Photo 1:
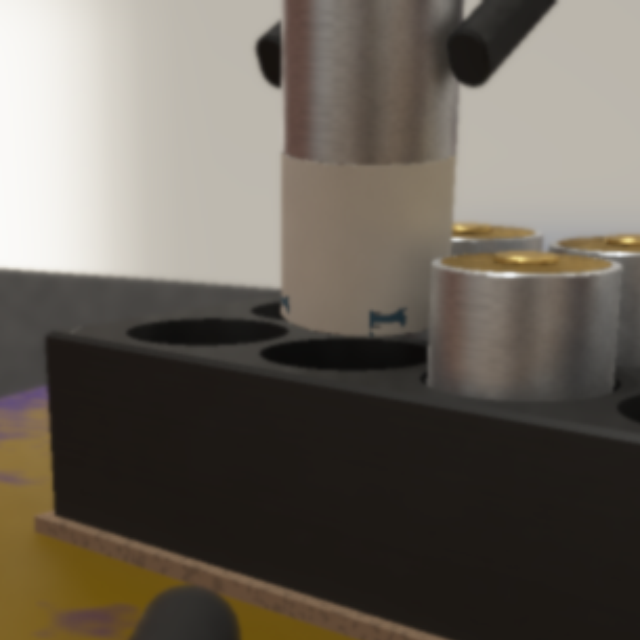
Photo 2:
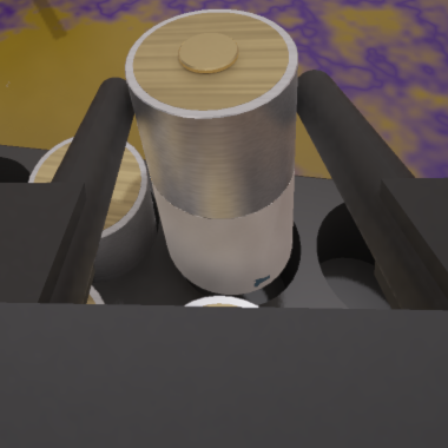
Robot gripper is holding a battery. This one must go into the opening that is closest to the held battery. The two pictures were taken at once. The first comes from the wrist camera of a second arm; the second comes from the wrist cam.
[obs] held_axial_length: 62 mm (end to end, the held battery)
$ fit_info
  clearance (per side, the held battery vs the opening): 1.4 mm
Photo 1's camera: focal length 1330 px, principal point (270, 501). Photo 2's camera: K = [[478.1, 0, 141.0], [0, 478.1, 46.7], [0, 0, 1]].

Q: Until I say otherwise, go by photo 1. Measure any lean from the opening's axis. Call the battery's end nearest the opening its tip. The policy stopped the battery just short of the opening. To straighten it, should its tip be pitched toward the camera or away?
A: Its tip should be pitched toward the camera.
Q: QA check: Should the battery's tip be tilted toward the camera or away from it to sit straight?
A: The tip should be tilted 7° toward the camera.
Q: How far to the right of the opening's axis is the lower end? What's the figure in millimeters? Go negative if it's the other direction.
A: 3.0
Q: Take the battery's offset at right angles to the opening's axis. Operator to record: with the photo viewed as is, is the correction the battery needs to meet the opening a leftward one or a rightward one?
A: Leftward
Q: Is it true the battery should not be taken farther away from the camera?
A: Yes
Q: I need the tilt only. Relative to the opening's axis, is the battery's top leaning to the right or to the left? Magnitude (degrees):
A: 0°
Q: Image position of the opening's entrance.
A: (348, 353)
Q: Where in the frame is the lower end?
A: (364, 313)
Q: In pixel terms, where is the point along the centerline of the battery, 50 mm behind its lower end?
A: (371, 49)
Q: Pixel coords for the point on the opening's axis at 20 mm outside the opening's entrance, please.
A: (349, 252)
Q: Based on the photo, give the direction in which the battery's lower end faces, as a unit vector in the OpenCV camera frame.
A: [0.00, 0.92, 0.40]
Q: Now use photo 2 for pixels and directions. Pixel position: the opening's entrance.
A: (234, 238)
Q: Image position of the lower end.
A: (227, 232)
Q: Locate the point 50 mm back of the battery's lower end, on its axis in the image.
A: (212, 96)
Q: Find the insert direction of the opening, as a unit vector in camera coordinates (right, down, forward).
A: [0.11, 0.73, 0.67]
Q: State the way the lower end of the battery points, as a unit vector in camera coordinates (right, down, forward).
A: [0.17, 0.79, 0.59]
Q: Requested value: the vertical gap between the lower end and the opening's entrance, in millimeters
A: 7.8 mm
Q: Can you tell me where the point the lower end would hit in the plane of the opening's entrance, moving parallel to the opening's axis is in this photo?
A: (227, 246)
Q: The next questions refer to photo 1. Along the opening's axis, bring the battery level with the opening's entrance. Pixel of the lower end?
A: (363, 352)
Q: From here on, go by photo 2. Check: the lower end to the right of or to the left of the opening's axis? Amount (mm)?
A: left, 1.9 mm
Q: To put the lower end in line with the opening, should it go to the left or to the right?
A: right
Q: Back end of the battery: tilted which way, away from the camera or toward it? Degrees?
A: Away from the camera, 5°
